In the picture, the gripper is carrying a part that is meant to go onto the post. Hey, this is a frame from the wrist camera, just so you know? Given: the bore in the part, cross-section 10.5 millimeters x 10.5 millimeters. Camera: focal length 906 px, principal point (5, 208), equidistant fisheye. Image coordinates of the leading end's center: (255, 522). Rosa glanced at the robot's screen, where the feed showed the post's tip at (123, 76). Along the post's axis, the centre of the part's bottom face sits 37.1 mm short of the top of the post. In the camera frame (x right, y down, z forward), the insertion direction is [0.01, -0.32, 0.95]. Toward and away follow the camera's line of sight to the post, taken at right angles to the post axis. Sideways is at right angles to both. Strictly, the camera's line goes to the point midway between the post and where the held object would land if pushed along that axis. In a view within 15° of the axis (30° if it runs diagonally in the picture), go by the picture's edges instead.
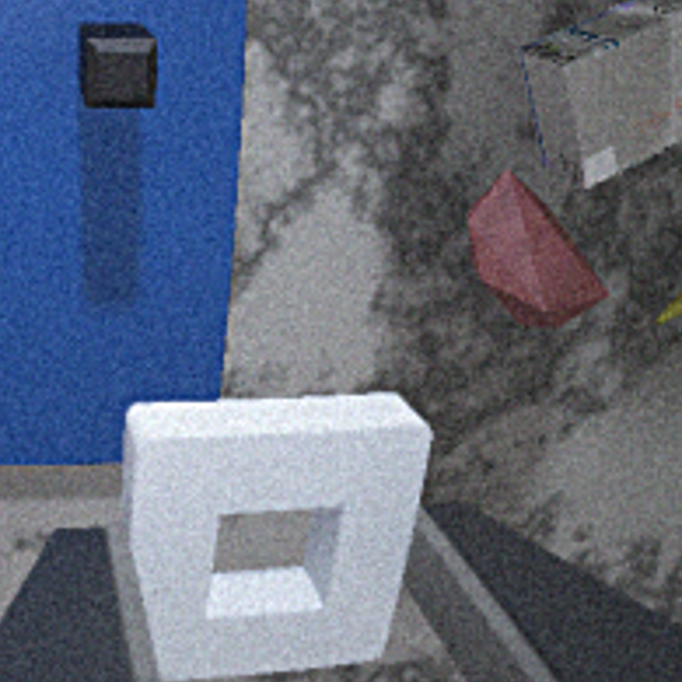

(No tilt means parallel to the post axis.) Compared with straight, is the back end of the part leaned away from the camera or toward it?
Toward the camera
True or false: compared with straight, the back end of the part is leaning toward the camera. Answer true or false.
true
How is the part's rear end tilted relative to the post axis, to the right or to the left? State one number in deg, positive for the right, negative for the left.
4
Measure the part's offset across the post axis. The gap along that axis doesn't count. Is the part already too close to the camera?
No
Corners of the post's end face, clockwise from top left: (98, 51), (147, 52), (146, 100), (98, 100)
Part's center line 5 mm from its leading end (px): (269, 553)
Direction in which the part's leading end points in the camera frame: [0.00, -0.21, 0.98]
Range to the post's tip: 10.1 cm
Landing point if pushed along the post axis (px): (187, 335)
